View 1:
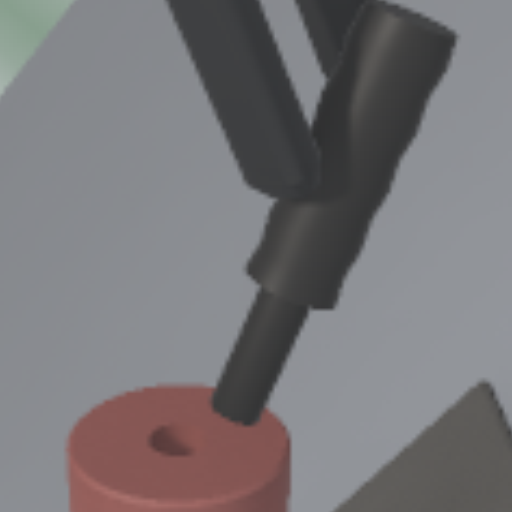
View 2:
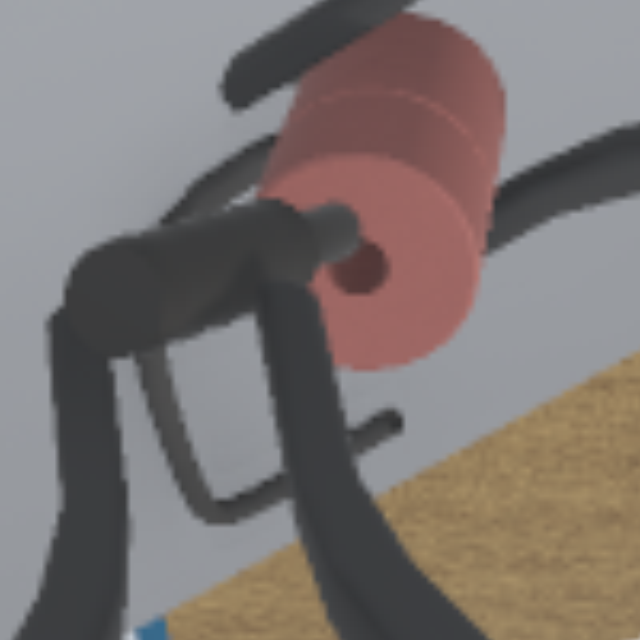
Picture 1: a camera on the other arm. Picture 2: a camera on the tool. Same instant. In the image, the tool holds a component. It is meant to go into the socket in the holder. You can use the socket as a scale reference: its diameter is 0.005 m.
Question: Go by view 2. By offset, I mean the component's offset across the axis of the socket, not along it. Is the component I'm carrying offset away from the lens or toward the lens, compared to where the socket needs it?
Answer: It's offset toward the lens.
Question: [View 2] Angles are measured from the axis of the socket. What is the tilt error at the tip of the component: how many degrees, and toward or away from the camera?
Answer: 12° away from the camera
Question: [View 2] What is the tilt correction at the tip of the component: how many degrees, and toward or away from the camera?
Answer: 12° toward the camera
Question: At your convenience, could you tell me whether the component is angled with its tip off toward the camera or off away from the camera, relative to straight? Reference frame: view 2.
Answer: Away
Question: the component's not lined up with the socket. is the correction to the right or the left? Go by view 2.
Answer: to the right
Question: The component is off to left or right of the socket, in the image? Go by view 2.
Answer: Left
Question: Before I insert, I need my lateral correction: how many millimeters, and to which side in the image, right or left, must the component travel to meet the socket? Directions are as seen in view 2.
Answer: 2.2 mm, right
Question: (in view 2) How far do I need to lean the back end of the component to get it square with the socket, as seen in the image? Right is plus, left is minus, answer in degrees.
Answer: 21°
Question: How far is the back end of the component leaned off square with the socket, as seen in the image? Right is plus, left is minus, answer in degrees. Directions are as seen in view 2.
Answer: -21°
